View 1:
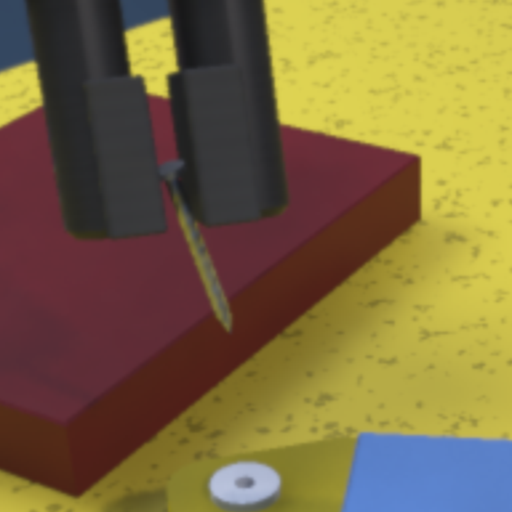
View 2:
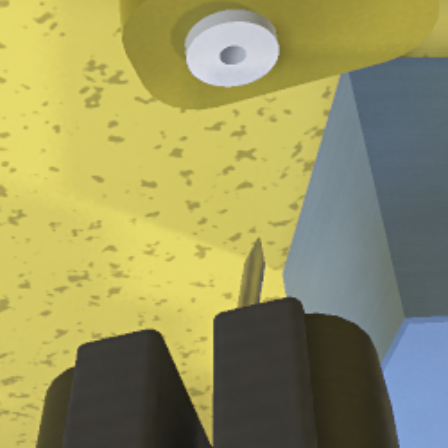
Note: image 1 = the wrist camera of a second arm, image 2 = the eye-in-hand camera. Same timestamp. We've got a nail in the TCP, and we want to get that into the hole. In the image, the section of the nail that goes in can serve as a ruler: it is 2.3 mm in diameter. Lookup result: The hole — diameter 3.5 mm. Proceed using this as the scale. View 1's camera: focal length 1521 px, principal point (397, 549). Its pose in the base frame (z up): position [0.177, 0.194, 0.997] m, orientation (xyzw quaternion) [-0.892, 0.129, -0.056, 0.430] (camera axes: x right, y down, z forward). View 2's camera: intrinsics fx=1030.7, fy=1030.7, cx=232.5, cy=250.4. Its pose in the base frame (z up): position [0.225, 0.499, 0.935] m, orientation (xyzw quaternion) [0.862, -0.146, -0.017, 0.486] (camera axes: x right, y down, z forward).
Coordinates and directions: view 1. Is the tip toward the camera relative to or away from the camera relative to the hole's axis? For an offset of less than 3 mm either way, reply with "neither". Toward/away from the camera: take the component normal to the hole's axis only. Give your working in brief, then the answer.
View 1: tip at (230, 332), hole at (244, 482)
View 2: tip at (258, 238), hole at (232, 55)
Let g be the gap along the axis, d the offset away from view 1's camera, and s the offset to the right in view 1
s ≈ -0.2 mm
In view 1 it looks 24.1 mm out along the axis: 0.81 g + 0.59 d = 24.1
In view 2 it looks 20.2 mm out along the axis: 0.74 g - 0.67 d - 0.01 s = 20.2
Solving: g = 28.7 mm, d = 1.5 mm
Answer: neither
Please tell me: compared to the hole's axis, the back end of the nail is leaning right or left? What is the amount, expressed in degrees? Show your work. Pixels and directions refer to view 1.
Tip at (230, 332)
20 mm back along its center line: (186, 218)
If it were straight, that would be at (219, 216)
The difference has a component of 33.0 px left
At about 6.68 px/mm, that's 33.0 / 6.68 = 4.9 mm
Its back end leans asin(4.9 / 20) = 14° that way, so its tip points right
Answer: 14 degrees left
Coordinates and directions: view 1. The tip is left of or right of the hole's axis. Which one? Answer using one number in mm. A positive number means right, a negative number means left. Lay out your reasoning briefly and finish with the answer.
Tip at (230, 332), hole at (244, 482)
Gap along the axis ≈ 28.6 mm
Pushed straight in, it lands at (243, 477)
Its miss has a component of 1.0 px left
Scale that way ≈ 5.91 px/mm
Offset = 1.0 / 5.91 = 0.2 mm
Answer: -0.2
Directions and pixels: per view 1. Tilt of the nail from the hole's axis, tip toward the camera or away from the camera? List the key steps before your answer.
If it were straight, the nail would be seen about 60° from end-on
It's seen about 65° from end-on
Its back end leans 65 - 60 = 5° away from the camera, so its tip points toward the camera
Answer: toward
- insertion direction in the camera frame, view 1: [0.01, 0.78, 0.62]
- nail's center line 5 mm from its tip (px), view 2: (252, 275)
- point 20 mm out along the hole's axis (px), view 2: (252, 182)
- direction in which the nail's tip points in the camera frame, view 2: [0.14, -0.81, 0.56]
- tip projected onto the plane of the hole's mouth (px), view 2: (230, 47)
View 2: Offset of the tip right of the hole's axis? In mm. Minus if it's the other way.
-0.2
